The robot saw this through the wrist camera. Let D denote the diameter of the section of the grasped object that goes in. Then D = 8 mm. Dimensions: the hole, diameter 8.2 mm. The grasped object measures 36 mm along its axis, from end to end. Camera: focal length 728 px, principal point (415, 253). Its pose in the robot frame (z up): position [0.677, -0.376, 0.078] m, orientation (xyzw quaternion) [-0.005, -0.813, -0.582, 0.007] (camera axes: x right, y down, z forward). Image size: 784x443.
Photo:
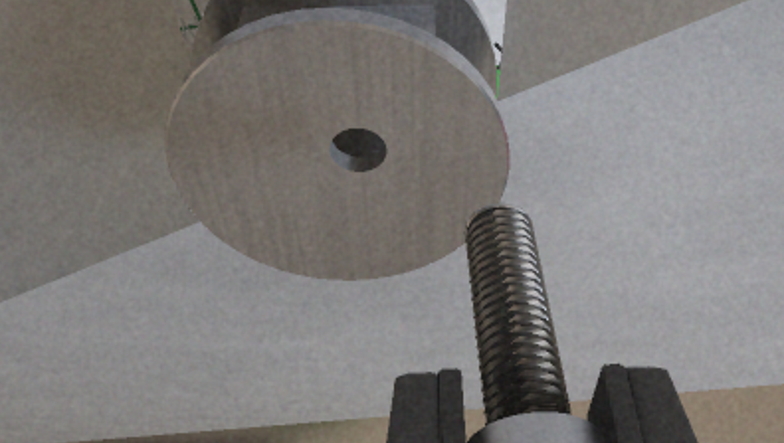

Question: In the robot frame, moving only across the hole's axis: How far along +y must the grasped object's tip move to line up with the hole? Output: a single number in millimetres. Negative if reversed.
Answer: 7
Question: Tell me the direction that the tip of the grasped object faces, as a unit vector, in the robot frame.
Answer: [0.01, 0.44, -0.90]
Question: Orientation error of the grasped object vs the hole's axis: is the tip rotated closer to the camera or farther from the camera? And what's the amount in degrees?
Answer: 3.6 degrees farther
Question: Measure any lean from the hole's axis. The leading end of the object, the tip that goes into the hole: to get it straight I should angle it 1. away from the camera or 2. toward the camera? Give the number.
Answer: 2
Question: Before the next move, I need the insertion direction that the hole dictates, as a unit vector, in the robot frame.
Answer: [0.00, 0.39, -0.92]
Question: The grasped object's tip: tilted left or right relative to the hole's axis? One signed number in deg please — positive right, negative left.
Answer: -0.7
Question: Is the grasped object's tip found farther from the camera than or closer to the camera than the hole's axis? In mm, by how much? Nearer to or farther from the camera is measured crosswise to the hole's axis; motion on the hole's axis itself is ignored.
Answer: 7 mm closer
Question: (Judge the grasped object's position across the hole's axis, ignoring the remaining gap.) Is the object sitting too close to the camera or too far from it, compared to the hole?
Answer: Too close
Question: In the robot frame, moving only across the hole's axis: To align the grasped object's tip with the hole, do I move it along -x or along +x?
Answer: +x
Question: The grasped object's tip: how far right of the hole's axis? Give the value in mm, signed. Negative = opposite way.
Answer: 18
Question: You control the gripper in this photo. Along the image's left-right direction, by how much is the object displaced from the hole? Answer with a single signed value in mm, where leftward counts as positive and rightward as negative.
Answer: -18 mm
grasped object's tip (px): (498, 226)
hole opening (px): (358, 150)
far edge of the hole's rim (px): (360, 171)
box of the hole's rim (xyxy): [329, 128, 386, 171]
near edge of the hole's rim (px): (355, 128)
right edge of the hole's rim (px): (386, 149)
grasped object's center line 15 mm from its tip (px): (513, 327)
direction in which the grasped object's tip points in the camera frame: [-0.03, -0.71, 0.71]
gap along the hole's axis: 22 mm
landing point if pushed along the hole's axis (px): (483, 107)
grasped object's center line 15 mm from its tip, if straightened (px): (511, 332)
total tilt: 3.6 degrees
